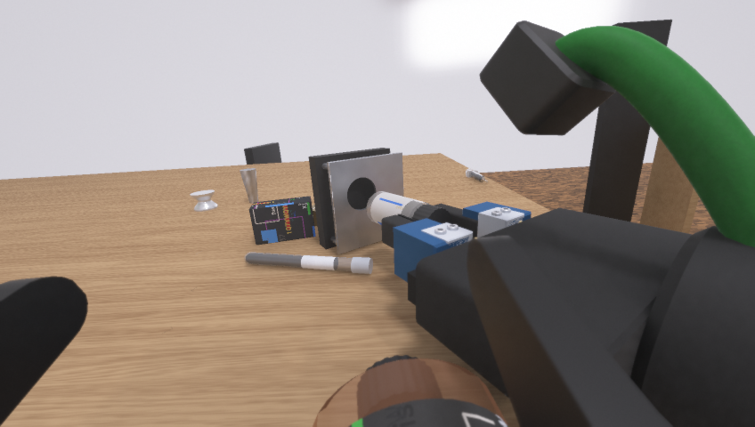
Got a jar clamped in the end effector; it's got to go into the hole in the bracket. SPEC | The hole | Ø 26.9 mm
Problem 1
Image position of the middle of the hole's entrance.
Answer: x=362, y=194
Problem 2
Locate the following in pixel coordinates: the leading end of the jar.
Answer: x=378, y=206
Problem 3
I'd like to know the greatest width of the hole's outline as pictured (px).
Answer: 33
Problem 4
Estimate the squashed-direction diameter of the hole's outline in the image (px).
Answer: 28
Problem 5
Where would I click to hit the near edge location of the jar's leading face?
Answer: x=368, y=202
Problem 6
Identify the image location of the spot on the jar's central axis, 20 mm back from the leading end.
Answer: x=394, y=212
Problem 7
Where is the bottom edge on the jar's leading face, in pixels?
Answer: x=373, y=218
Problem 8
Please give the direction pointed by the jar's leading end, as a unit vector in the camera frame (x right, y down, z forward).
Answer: [-0.59, -0.20, 0.78]
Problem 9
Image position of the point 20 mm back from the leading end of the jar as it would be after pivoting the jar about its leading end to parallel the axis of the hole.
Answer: x=393, y=212
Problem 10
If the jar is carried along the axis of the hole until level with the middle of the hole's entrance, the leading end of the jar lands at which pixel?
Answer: x=364, y=201
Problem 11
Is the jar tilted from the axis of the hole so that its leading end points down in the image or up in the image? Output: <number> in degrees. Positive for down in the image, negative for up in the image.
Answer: 1
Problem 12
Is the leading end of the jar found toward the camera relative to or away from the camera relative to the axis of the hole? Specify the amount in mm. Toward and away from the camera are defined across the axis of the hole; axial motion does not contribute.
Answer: 5 mm away
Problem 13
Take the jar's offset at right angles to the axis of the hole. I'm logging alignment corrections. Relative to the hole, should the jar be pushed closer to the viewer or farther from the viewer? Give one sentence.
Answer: It should be pushed closer to the viewer.
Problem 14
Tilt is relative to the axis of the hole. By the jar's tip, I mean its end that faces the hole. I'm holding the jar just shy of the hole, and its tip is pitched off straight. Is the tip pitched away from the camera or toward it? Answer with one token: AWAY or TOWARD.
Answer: TOWARD
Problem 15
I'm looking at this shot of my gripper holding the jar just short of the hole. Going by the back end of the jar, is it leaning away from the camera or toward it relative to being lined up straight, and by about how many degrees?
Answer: Away from the camera, 3°
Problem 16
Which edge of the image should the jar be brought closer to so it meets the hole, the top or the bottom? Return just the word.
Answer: top
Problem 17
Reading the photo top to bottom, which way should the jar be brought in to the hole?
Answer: Toward the top
